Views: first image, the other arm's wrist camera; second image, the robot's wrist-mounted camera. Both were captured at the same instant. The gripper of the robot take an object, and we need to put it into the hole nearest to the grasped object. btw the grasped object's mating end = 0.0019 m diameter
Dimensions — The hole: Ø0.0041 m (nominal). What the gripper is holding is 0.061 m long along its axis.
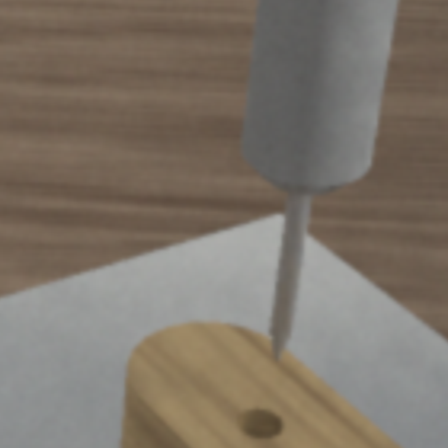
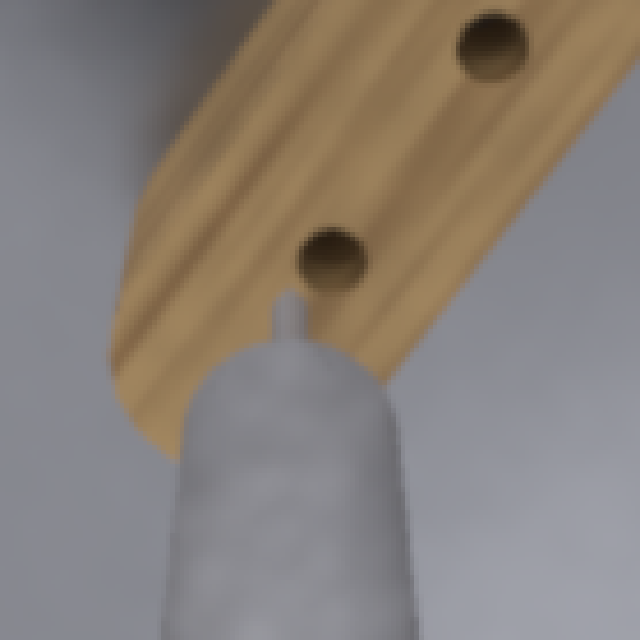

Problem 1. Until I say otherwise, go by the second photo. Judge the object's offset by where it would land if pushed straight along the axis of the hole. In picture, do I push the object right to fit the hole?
Yes
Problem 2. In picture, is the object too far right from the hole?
No
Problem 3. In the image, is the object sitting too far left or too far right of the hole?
Left
